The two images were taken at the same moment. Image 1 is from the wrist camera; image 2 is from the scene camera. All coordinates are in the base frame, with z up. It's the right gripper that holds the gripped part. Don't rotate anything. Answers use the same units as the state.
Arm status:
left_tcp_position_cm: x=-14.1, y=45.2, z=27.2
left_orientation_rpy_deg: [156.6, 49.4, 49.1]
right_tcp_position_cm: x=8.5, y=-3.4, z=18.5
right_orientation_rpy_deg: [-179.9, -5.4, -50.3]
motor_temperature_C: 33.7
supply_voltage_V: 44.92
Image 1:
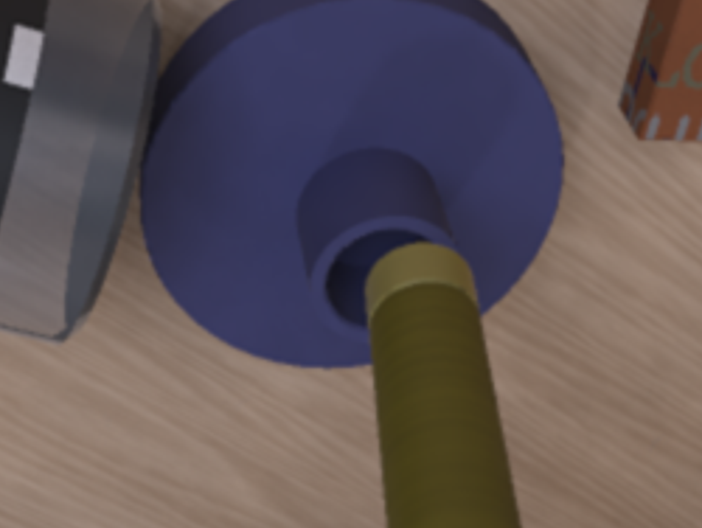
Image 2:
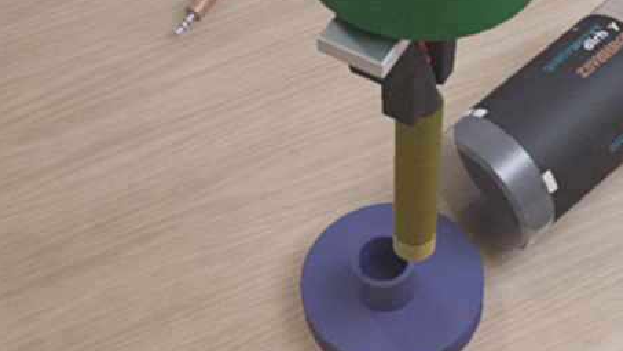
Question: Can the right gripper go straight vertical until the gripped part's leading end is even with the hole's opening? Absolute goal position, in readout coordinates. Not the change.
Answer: x=8.5, y=-3.4, z=16.3
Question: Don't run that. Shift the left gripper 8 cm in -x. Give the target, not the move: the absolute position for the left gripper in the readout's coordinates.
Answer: x=-22.1, y=45.2, z=27.2
